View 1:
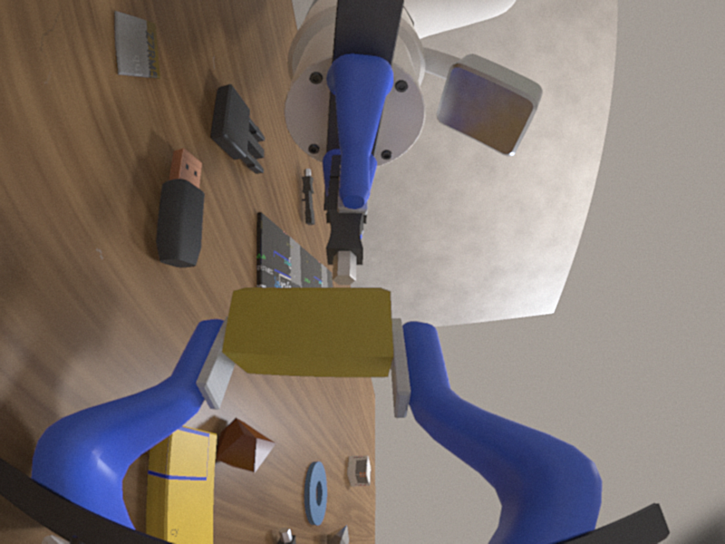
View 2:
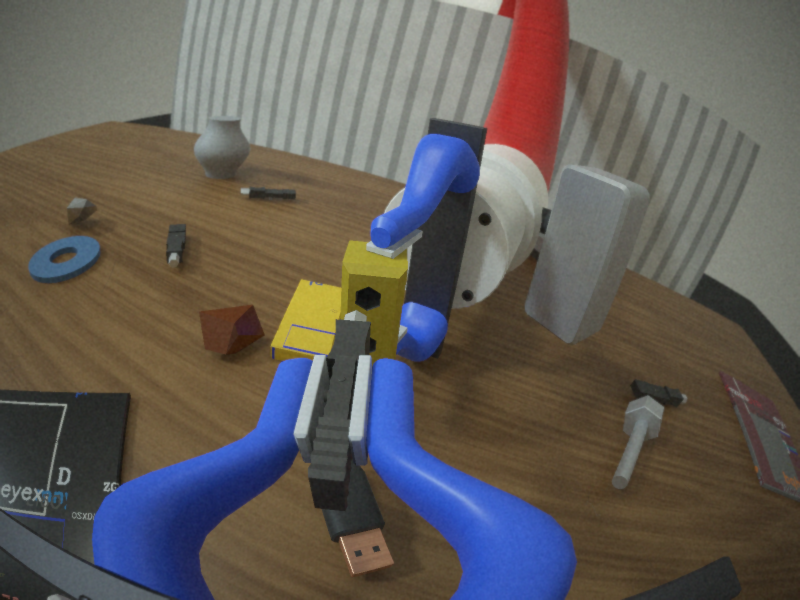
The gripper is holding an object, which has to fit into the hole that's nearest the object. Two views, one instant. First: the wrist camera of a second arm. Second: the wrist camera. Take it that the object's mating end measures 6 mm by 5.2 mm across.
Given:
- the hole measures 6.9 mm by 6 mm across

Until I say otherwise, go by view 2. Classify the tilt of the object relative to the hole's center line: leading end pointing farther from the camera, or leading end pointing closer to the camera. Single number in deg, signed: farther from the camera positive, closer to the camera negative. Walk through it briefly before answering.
If it were straight, the object would be seen about 36° from end-on
It's seen about 36° from end-on
Its tail end leans 36 - 36 = 0°
So: 0
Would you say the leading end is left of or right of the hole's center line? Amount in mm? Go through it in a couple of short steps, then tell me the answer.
Leading end at (355,319), hole at (368,298)
Gap along the axis ≈ 7.3 mm
Pushed straight in, it lands at (358,303)
Its miss has a component of 8.3 px left
Scale that way ≈ 3.88 px/mm
Offset = 8.3 / 3.88 = 2.1 mm
So: 2.1 mm left
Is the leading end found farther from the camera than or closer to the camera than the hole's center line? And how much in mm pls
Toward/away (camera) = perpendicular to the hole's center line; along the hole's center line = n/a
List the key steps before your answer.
View 2: leading end at (355,319), hole at (368,298)
View 1: leading end at (344,280), hole at (349,302)
Let g be the gap along the axis, d the offset away from view 2's camera, and s the offset to the right in view 2
s ≈ -2.1 mm
In view 2 it looks 5.4 mm out along the axis: 0.53 g + 0.85 d + 0.02 s = 5.4
In view 1 it looks 5.5 mm out along the axis: 0.89 g - 0.06 d + 0.44 s = 5.5
Solving: g = 7.3 mm, d = 1.8 mm
So: 1.8 mm farther
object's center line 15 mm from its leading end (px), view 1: (345,233)
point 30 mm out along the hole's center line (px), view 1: (352,206)
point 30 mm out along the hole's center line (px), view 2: (356,381)
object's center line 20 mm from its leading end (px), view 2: (346,377)
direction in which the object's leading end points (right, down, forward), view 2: [0.00, -0.53, 0.85]
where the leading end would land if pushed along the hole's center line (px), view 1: (343,306)
